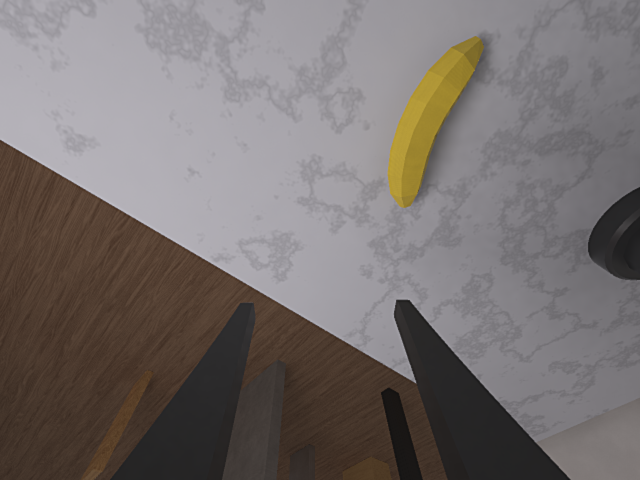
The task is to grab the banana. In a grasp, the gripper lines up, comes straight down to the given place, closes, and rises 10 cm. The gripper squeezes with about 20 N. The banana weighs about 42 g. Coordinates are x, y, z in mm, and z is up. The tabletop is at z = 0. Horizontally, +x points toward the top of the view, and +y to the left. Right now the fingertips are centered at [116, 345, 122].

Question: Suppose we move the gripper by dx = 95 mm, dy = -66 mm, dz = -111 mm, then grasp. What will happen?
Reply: A finger hits the banana on the way in.

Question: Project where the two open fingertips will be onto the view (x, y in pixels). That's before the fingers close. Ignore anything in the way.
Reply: [381, 49] and [479, 50]

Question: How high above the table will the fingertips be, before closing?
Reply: 12 mm
